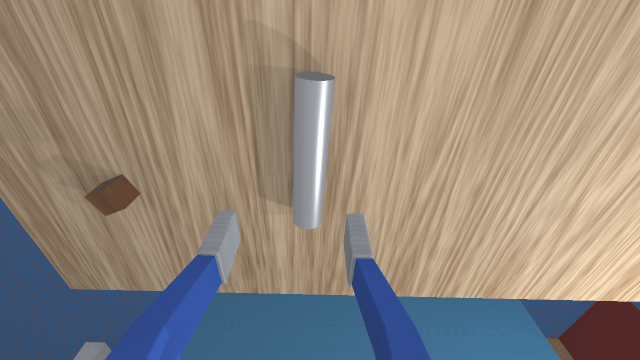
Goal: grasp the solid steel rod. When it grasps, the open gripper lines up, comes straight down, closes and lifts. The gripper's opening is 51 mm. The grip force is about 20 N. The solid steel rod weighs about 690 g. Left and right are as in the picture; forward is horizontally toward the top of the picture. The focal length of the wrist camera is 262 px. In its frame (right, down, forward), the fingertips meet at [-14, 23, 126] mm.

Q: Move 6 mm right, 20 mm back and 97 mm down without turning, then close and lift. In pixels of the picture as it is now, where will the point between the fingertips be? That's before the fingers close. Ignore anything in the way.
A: [309, 163]

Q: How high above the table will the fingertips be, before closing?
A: 23 mm

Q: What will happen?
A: It slips out of the fingers as they lift.

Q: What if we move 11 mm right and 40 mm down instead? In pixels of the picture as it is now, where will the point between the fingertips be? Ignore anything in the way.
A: [314, 181]

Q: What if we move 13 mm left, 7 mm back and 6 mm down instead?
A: [268, 229]

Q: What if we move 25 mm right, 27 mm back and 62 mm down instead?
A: [335, 196]

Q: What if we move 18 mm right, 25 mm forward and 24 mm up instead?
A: [333, 222]
